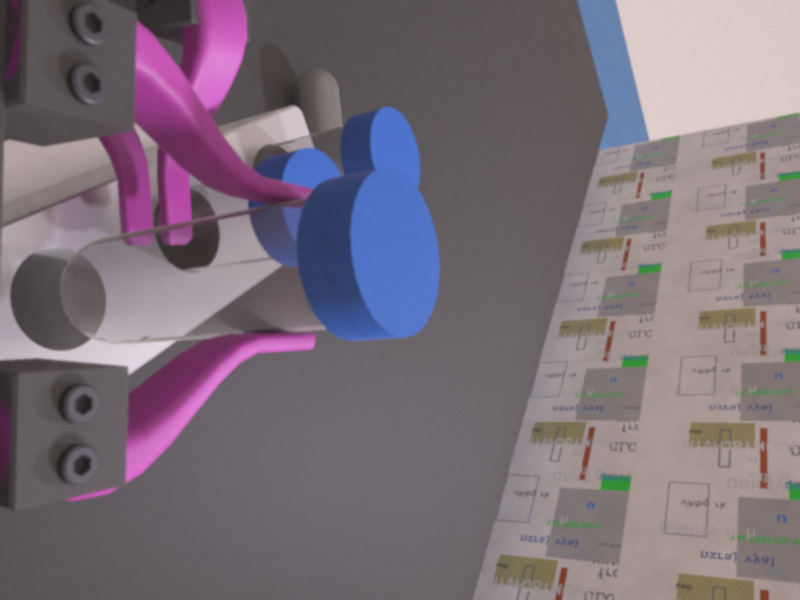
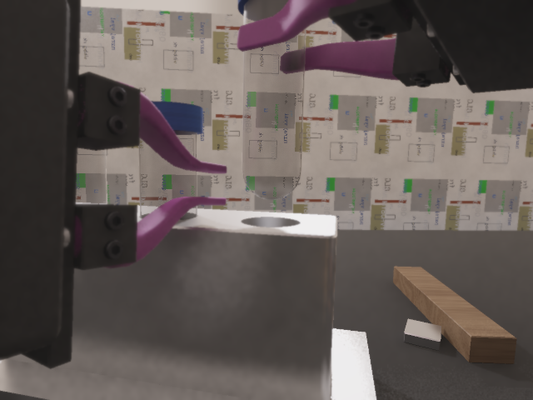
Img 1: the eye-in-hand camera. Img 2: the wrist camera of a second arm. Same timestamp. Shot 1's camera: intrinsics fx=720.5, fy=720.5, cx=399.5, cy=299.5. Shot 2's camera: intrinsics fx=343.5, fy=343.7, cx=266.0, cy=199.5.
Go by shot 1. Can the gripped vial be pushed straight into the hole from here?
Yes. It's lined up and straight, so push it straight in.
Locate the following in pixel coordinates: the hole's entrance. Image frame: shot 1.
(61, 298)
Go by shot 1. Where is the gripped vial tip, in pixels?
(86, 294)
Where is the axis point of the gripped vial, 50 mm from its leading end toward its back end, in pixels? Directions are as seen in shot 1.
(234, 274)
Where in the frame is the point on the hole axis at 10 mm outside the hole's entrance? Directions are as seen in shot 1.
(85, 295)
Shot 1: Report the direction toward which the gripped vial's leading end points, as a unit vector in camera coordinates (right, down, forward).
[-0.86, 0.08, 0.51]
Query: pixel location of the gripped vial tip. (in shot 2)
(271, 199)
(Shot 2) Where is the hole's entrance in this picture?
(270, 221)
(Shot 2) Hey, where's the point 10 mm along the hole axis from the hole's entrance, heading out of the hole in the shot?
(271, 199)
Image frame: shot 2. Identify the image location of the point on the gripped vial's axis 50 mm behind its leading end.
(273, 83)
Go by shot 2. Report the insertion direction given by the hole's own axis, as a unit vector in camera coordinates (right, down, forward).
[-0.02, 0.99, 0.11]
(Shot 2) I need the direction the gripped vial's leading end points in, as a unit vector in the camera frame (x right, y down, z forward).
[-0.02, 0.99, 0.11]
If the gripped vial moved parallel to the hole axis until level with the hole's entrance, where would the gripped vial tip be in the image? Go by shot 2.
(270, 221)
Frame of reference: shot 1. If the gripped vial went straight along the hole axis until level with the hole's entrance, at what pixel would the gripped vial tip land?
(61, 298)
